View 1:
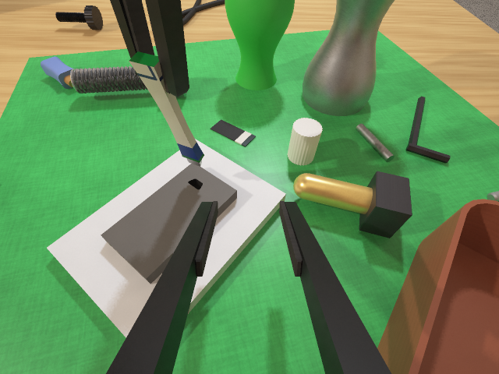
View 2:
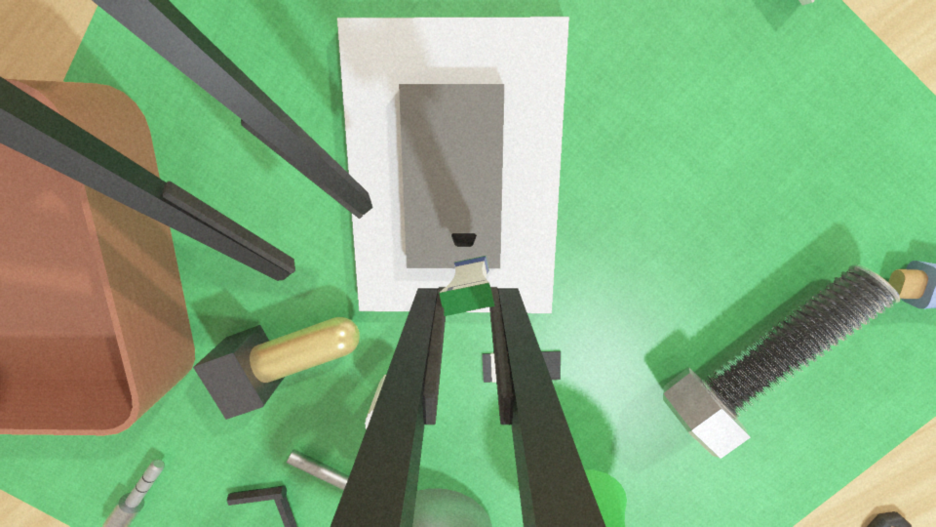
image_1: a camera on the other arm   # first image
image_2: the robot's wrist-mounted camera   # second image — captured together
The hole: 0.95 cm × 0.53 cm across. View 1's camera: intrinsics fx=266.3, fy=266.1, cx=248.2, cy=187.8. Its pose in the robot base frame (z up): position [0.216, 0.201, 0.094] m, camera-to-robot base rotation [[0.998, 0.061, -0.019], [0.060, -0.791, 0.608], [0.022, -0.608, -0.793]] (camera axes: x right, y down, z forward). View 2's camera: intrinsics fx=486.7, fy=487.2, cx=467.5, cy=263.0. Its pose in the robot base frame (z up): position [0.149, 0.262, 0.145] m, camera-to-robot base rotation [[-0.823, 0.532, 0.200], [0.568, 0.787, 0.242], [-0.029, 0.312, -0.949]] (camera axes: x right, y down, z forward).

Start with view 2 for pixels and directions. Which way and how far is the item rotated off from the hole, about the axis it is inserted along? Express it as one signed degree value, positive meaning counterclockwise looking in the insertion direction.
+12°

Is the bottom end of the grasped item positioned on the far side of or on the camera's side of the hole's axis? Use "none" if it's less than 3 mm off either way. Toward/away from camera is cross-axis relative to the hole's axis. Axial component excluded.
Far side

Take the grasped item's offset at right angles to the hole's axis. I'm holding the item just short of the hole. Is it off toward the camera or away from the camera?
It's off away from the camera.

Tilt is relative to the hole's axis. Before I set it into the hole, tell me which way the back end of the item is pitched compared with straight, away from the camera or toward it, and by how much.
Toward the camera by 12°

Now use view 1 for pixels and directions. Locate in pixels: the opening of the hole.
(196, 183)

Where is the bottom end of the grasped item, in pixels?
(196, 161)

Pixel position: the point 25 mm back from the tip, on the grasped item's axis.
(182, 133)

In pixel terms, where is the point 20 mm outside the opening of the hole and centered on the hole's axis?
(191, 160)

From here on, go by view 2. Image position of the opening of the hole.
(463, 239)

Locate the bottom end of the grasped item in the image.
(471, 264)

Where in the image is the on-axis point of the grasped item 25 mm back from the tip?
(470, 274)

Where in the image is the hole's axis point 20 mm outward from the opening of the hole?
(461, 255)

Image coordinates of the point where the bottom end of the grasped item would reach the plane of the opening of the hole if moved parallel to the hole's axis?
(472, 254)

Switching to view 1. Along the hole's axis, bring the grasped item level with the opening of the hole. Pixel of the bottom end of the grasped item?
(198, 175)
